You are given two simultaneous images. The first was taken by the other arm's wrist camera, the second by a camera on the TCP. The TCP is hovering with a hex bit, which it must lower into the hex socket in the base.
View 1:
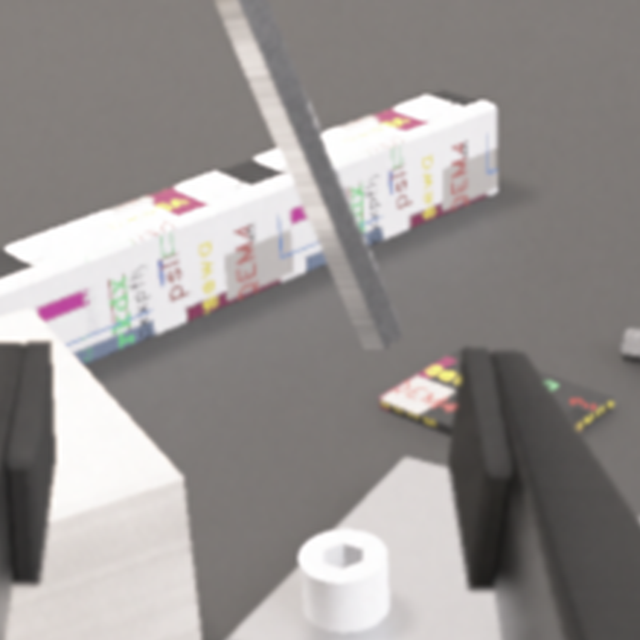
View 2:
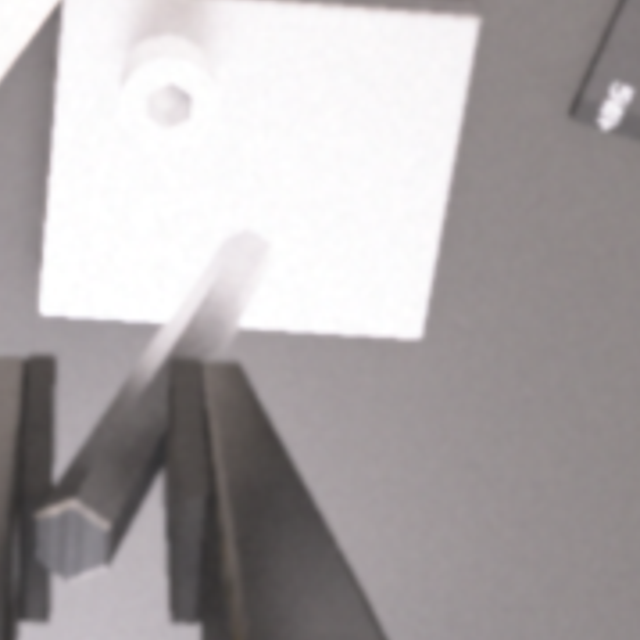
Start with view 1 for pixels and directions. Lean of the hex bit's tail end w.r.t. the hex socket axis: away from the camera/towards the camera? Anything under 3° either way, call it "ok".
Towards

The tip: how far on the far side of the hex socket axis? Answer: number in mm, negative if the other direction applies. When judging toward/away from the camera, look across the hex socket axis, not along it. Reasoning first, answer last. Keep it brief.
View 1: tip at [383, 337], hex socket at [342, 555]
View 2: tip at [247, 252], hex socket at [169, 106]
Let g be the gap along the axis, d the offset away from view 1's camera, and s the offset to the right in view 1
s ≈ 6.8 mm
In view 1 it looks 27.0 mm out along the axis: 0.82 g + 0.57 d - 0.01 s = 27.0
In view 2 it looks 6.3 mm across the axis (right is positive): 0.95 d + 0.32 s = 6.3
Solving: g = 30.0 mm, d = 4.3 mm
Final answer: 4.3

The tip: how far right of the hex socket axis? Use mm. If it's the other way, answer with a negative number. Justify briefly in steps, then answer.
Tip at [383, 337], hex socket at [342, 555]
Gap along the axis ≈ 30.0 mm
Pushed straight in, it lands at [392, 534]
Its miss has a component of 51.0 px right
Scale that way ≈ 7.46 px/mm
Offset = 51.0 / 7.46 = 6.8 mm
Final answer: 6.8

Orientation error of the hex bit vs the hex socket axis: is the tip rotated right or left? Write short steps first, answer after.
Tip at [383, 337]
30 mm back along its center line: [301, 143]
If it were straight, that would be at [372, 115]
The difference has a component of 72.2 px left
At about 8.42 px/mm, that's 72.2 / 8.42 = 8.6 mm
Its tail end leans asin(8.6 / 30) = 17° that way, so its tip points right
Final answer: Right
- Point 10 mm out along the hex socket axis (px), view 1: [338, 492]
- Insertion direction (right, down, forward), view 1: [0.06, 0.90, 0.44]
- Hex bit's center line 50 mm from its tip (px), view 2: [151, 410]
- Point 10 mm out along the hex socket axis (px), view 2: [173, 139]
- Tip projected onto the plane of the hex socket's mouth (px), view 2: [226, 139]
